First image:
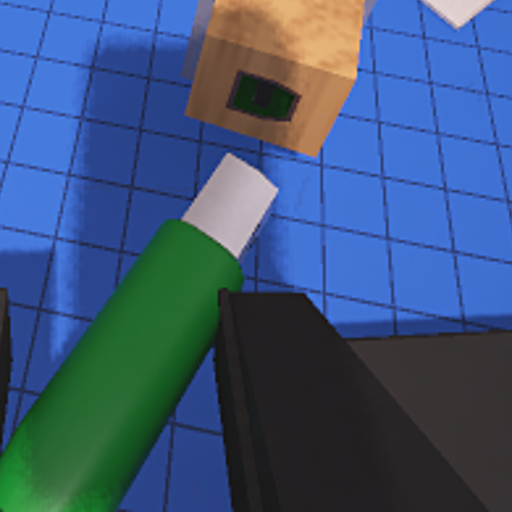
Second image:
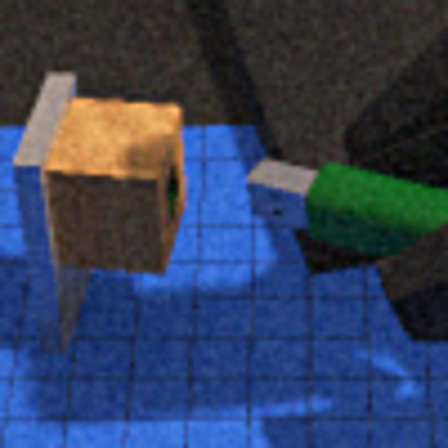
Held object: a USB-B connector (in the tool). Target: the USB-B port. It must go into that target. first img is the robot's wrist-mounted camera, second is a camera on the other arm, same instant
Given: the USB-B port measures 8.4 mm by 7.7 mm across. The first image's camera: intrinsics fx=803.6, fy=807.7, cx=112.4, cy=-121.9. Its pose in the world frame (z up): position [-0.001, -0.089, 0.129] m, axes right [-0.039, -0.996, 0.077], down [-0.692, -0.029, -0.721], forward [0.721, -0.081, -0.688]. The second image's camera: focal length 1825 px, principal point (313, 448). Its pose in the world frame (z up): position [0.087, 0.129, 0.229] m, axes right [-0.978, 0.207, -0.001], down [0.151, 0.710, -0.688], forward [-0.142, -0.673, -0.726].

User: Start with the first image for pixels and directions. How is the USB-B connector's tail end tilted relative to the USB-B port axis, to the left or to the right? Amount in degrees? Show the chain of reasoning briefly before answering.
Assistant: Tip at (249, 184)
30 mm back along its center line: (112, 398)
If it were straight, that would be at (195, 457)
The difference has a component of 94.2 px to the left
At about 10.12 px/mm, that's 94.2 / 10.12 = 9.3 mm
Its tail end leans asin(9.3 / 30) = 18° that way, so its tip points to the right
=> left, 18 deg
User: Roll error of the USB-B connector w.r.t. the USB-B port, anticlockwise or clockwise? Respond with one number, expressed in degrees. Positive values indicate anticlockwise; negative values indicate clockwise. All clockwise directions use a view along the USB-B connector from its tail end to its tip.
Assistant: 4
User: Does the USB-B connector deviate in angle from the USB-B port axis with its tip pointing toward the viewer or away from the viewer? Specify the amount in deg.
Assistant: away, 6 deg
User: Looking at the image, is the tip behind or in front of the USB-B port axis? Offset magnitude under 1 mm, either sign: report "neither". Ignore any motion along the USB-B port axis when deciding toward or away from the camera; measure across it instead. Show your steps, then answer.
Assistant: The first image: tip at (249, 184), USB-B port at (263, 98)
The second image: tip at (257, 184), USB-B port at (172, 191)
Let g be the gap along the axis, d the offset away from the first image's camera, and s the offset to the right in the first image
s ≈ 0.4 mm
In the first image it looks 10.7 mm out along the axis: 0.83 g + 0.56 d = 10.7
In the second image it looks -2.5 mm across the axis (down is positive): 0.71 d - 0.7 s = -2.5
Solving: g = 15.0 mm, d = -3.1 mm
=> in front
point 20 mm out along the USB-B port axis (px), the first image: (236, 232)
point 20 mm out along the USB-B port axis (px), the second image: (286, 201)
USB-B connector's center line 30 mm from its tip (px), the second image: (416, 224)
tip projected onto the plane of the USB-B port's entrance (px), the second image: (171, 176)
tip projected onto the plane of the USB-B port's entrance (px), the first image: (268, 87)
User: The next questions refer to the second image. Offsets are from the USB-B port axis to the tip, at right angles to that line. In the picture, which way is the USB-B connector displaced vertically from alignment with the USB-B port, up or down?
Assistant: Up
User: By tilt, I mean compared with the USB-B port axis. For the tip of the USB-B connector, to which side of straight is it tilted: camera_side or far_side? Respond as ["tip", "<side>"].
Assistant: ["tip", "far_side"]
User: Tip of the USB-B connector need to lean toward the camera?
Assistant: Yes
